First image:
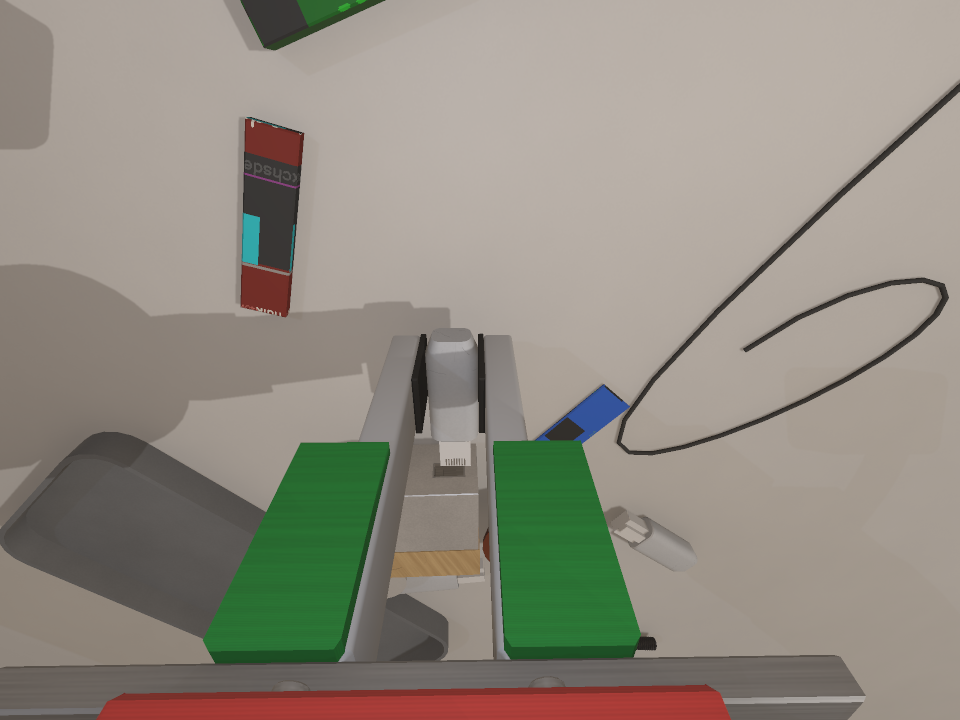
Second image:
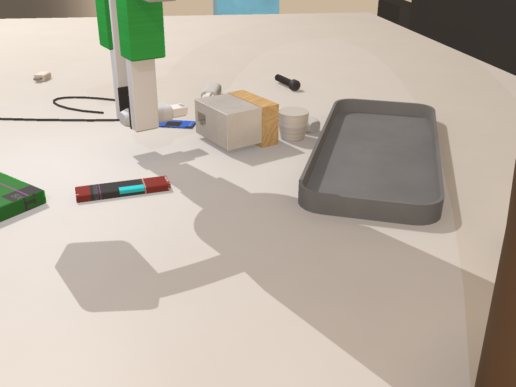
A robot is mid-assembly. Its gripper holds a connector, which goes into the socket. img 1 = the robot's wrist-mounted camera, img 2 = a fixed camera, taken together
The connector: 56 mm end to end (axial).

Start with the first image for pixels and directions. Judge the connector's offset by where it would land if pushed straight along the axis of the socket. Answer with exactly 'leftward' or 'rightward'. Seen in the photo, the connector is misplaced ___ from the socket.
rightward

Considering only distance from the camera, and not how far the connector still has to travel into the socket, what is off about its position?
It is too close to the camera
